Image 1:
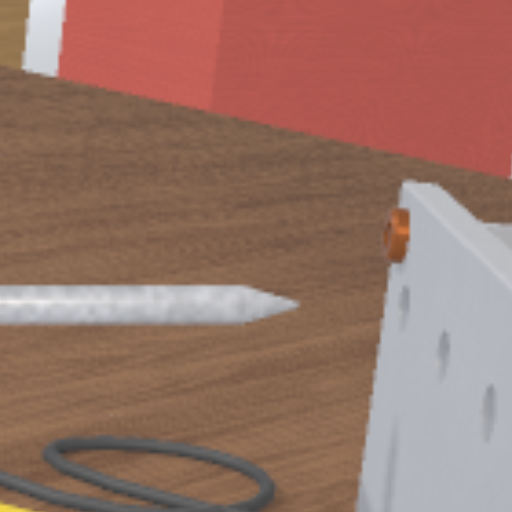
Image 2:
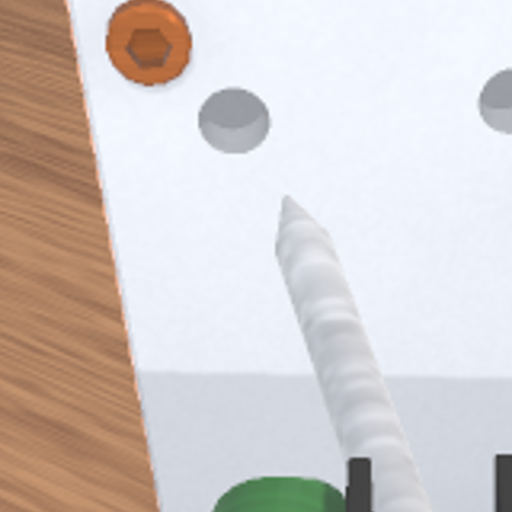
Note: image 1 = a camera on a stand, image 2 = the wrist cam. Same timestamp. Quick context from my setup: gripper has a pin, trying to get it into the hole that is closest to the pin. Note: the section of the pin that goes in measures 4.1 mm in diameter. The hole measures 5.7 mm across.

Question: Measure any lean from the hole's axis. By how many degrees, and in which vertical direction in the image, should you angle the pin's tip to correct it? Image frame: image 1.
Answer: 5° down
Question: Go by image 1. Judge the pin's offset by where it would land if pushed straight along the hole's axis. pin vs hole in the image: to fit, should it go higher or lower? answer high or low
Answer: high
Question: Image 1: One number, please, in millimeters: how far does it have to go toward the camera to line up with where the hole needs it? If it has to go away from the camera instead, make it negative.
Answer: -3.2 mm
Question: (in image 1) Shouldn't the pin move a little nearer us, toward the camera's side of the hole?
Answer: No
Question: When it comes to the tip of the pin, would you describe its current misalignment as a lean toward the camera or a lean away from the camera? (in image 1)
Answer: Away
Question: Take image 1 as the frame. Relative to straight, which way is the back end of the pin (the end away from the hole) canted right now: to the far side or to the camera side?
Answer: Camera side
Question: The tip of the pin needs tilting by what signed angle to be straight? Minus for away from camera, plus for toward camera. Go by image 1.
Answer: +6°
